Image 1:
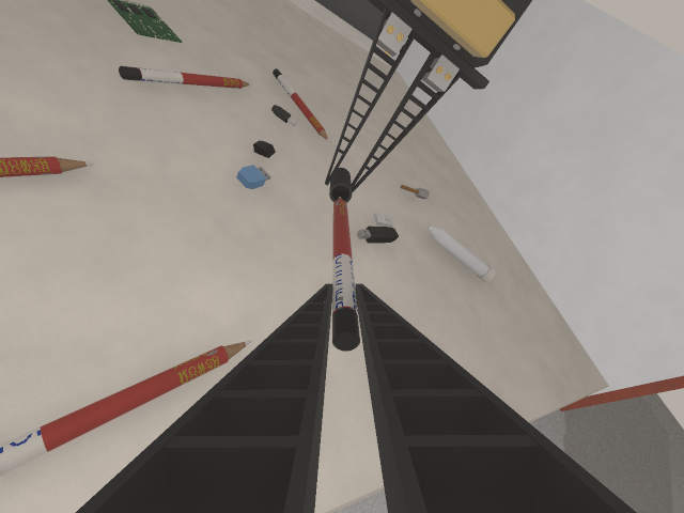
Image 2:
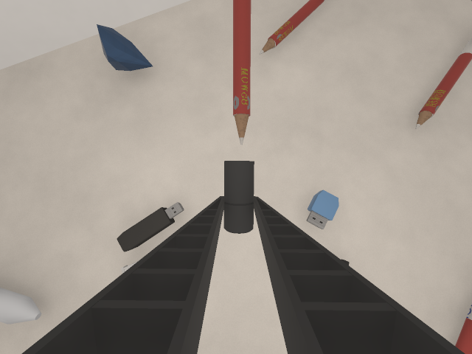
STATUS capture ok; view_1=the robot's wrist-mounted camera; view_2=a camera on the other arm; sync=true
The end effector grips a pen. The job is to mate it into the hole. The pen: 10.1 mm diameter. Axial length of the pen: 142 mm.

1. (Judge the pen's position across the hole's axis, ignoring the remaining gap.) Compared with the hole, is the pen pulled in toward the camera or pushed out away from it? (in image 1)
Pulled in

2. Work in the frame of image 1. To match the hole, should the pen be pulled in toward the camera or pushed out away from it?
Pushed out
